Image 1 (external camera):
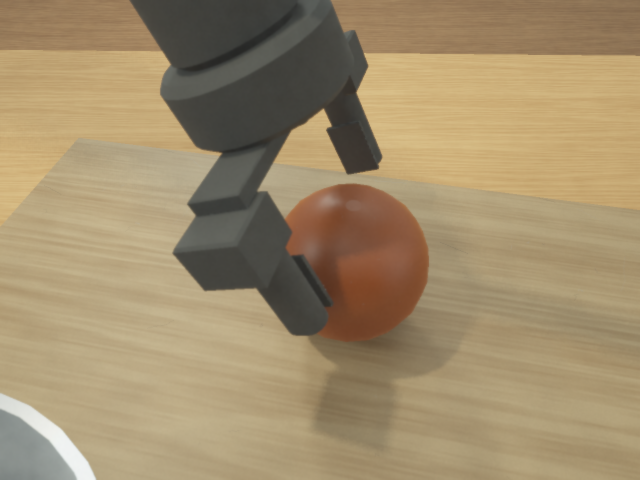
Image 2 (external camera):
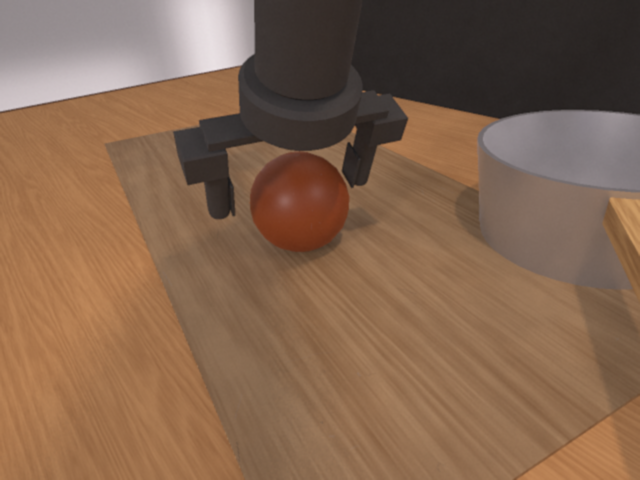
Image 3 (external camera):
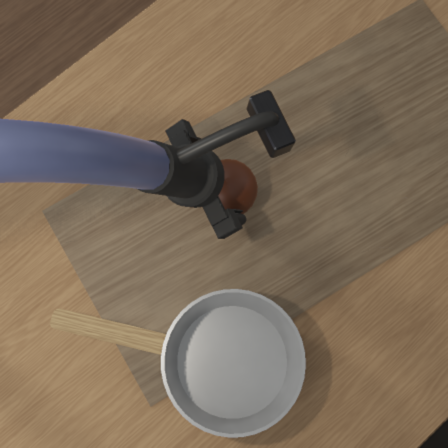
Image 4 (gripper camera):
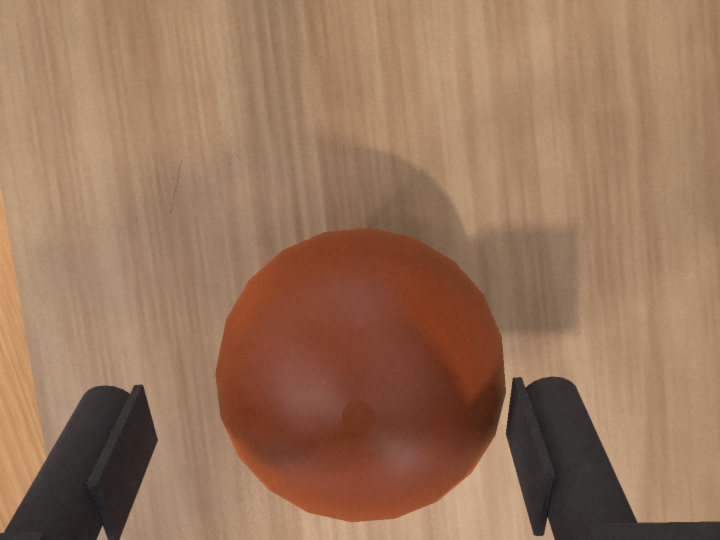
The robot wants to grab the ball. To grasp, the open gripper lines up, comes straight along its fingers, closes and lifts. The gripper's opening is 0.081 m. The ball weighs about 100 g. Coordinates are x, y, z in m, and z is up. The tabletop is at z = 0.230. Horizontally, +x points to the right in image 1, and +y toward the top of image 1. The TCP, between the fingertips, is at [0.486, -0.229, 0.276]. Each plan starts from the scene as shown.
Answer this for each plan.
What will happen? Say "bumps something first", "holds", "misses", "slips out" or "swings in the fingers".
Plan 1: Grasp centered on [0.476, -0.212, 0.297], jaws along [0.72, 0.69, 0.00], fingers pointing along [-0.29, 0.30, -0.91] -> misses
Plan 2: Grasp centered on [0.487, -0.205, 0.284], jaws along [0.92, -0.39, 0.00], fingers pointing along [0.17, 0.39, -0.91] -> slips out
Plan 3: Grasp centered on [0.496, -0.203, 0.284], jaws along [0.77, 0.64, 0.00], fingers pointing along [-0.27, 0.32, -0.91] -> bumps something first
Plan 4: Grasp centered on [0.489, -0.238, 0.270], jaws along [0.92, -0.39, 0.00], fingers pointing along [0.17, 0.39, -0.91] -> holds
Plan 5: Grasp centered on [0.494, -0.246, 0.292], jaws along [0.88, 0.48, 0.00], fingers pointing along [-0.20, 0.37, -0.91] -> slips out
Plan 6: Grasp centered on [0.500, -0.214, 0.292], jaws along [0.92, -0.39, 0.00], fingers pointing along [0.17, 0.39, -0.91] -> slips out
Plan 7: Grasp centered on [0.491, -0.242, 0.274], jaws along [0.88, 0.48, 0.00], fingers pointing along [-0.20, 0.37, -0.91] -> holds
